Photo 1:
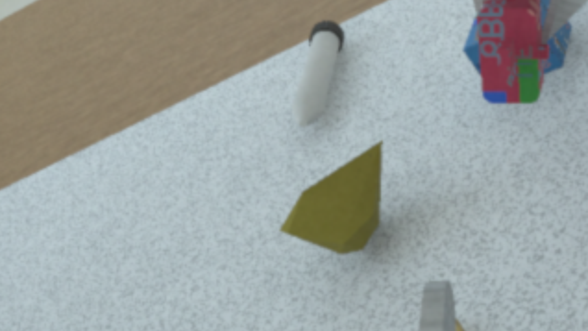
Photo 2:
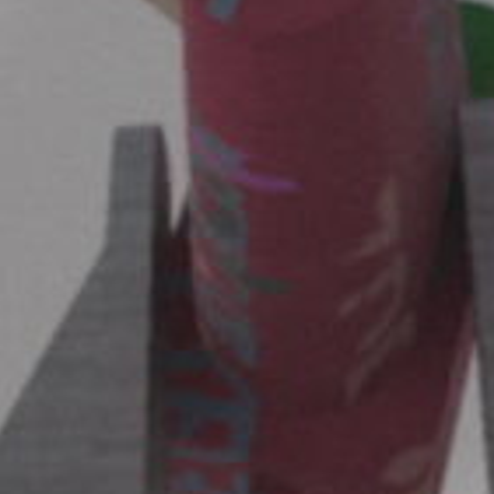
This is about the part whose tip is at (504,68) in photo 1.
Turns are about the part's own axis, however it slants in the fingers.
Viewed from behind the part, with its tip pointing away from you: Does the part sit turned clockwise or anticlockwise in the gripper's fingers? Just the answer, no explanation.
Clockwise
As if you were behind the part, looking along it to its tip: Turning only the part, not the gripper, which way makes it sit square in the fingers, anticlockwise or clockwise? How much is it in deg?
17° anticlockwise
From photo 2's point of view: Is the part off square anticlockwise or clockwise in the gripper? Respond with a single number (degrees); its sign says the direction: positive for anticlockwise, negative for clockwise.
-17
